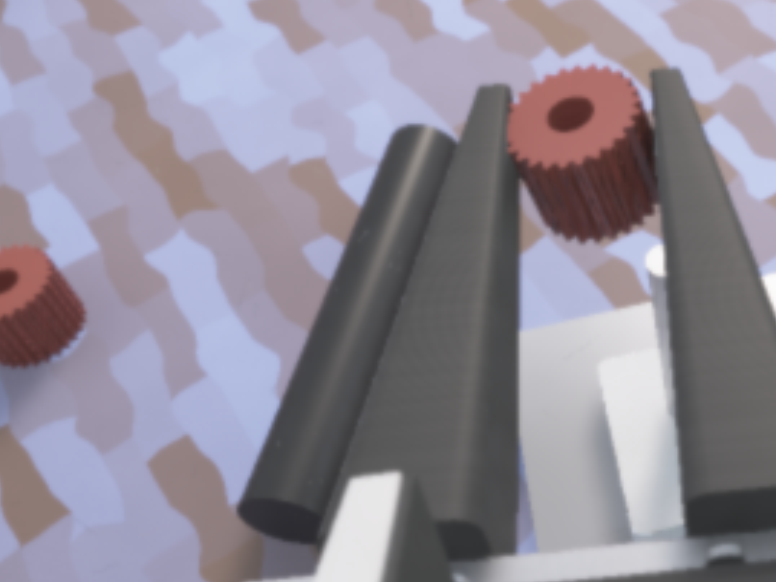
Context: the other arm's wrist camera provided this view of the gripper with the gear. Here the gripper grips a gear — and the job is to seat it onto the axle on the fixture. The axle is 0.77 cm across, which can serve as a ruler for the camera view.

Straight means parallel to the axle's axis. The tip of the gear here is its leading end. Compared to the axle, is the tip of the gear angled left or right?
Right.
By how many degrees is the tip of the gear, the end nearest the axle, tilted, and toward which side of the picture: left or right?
9.5° to the right
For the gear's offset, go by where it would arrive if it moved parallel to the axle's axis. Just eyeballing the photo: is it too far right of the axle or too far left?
It's too far left.
